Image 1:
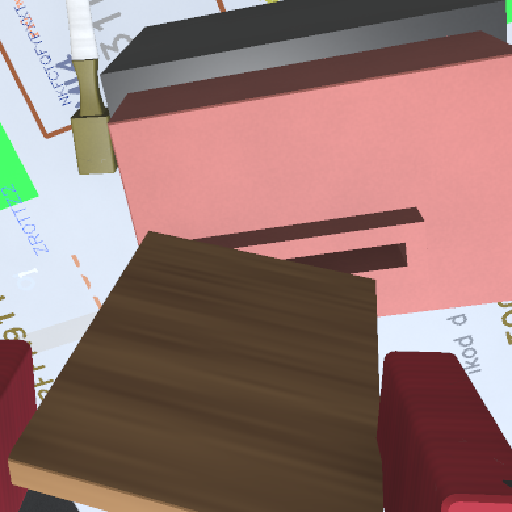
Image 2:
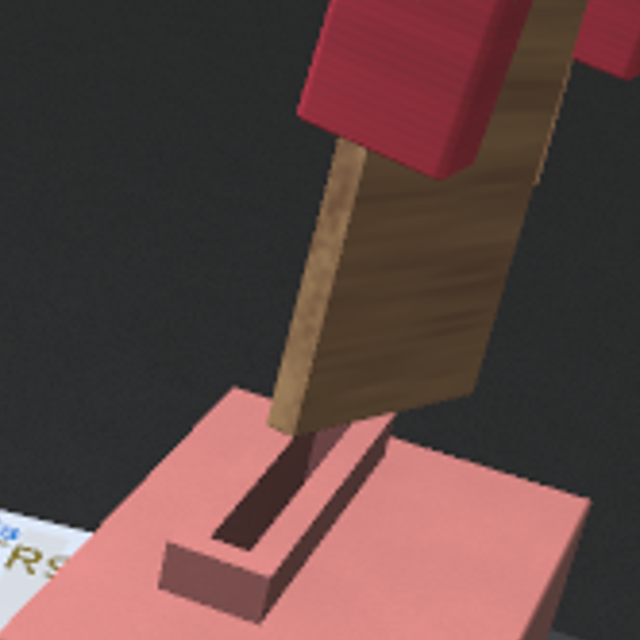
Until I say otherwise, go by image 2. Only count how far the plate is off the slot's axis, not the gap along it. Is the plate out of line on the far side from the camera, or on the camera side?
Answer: On the far side from the camera, 5 mm.
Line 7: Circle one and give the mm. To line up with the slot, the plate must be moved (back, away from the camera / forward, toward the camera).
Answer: Forward, toward the camera, 5 mm
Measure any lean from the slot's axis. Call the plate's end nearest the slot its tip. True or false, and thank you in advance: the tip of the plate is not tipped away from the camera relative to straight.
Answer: True
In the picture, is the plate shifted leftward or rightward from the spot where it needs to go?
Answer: It's shifted rightward.
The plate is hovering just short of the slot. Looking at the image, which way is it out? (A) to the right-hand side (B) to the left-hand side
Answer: A
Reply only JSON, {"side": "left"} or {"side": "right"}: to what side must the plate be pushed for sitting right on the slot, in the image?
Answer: {"side": "left"}
